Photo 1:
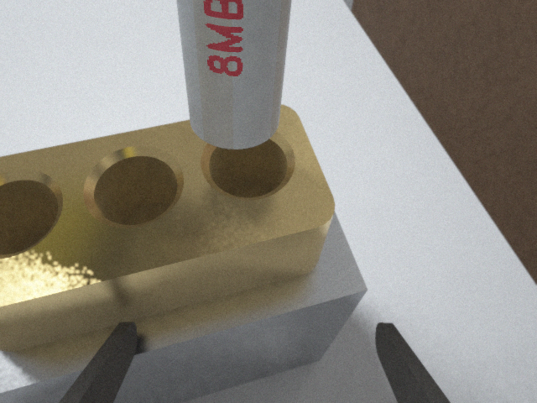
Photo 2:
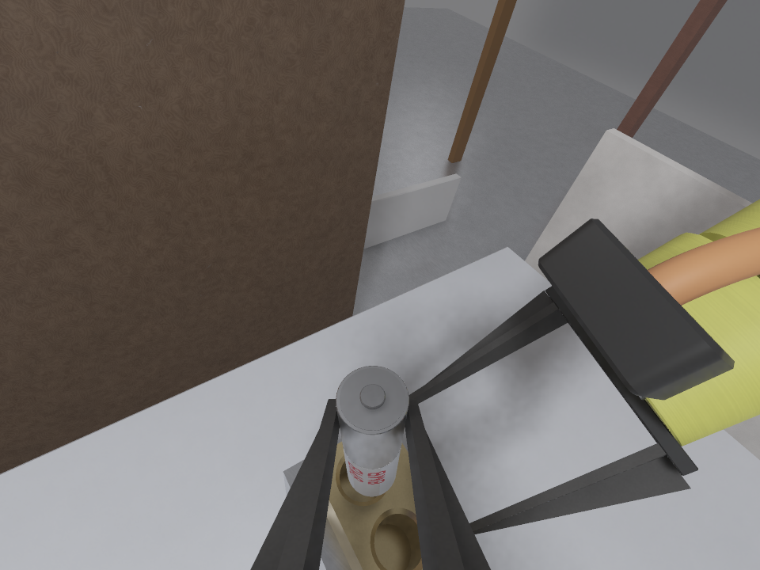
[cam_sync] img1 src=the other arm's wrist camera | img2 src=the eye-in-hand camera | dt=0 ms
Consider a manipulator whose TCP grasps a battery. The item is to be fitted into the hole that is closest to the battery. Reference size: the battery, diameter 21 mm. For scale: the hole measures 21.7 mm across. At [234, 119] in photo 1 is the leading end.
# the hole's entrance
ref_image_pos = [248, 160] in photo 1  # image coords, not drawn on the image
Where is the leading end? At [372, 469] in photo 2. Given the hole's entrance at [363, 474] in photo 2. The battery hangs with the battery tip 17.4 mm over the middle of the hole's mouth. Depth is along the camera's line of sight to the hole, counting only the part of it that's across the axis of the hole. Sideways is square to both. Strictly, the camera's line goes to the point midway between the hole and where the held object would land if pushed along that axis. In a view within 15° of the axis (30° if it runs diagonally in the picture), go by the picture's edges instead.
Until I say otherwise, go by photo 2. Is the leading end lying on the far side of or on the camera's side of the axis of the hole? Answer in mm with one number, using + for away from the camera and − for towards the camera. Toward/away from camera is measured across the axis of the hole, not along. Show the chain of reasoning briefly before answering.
Photo 2: leading end at [372, 469], hole at [363, 474]
Photo 1: leading end at [234, 119], hole at [248, 160]
Let g be the gap along the axis, d the offset away from photo 2's camera, and s the offset to the right in photo 2
s ≈ 2.5 mm
In photo 2 it looks 3.4 mm out along the axis: 0.28 g + 0.96 d - 0.02 s = 3.4
In photo 1 it looks 9.7 mm out along the axis: 0.59 g - 0.56 d - 0.58 s = 9.7
Solving: g = 17.5 mm, d = -1.5 mm
=> -1.5
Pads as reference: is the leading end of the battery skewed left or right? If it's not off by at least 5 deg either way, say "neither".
neither
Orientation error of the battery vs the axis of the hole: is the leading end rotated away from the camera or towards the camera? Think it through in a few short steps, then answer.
Leading end at [372, 469]
50 mm back along its center line: [372, 424]
If it were straight, that would be at [393, 424]
The difference has a component of 8.9 px towards the camera
At about 2.95 px/mm, that's 8.9 / 2.95 = 3.0 mm
Its rear end leans asin(3.0 / 50) = 3° that way, so its leading end points away from the camera
=> away
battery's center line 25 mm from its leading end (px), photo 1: [234, 17]
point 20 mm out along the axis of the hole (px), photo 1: [246, 108]
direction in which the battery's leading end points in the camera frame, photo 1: [-0.06, 0.62, 0.78]
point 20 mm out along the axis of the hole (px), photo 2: [369, 461]
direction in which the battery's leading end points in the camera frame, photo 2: [-0.02, 0.65, 0.76]
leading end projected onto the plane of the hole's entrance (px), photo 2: [366, 480]
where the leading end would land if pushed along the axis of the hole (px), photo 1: [237, 162]
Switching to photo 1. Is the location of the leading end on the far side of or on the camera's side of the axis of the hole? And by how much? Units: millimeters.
camera's side, 0.7 mm
